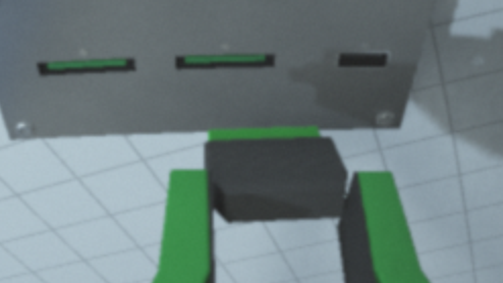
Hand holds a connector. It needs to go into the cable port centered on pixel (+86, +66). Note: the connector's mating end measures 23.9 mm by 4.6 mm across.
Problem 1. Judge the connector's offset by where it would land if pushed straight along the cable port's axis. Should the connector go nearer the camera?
No

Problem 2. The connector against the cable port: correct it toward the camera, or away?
away

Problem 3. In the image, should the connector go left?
Yes

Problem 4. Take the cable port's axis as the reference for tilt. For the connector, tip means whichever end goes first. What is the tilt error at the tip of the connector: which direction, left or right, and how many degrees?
Left, 3.4°

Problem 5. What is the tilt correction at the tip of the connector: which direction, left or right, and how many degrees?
Right, 3.4°

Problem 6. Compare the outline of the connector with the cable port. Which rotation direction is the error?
Clockwise

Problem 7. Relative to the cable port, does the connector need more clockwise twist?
No.

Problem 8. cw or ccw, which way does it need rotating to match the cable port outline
ccw

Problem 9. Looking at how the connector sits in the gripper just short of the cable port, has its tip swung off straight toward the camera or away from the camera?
Its tip has swung 20.7° away from the camera.

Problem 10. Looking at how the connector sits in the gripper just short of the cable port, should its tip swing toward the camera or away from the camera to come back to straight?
Its tip should swing 20.7° toward the camera.
